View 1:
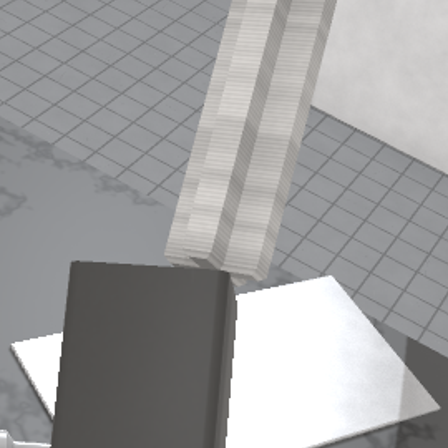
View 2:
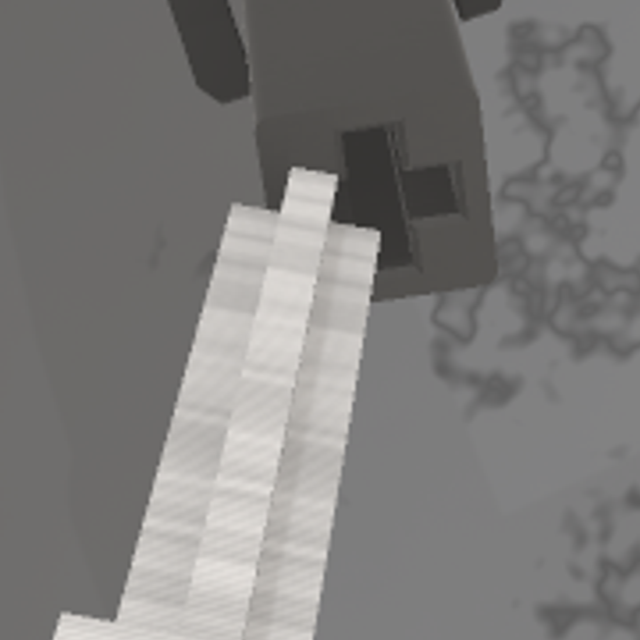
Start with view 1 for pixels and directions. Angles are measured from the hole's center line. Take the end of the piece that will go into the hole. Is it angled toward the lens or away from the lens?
Away from the lens
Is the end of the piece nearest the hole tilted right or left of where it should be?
left
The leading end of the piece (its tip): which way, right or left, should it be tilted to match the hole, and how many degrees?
Right, 9.3°
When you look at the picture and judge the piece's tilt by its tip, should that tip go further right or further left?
The tip should go further right.
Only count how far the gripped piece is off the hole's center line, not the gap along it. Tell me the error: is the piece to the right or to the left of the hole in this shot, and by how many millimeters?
To the right, 5.9 millimeters
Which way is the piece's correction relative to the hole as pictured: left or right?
Left
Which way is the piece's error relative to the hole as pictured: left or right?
Right
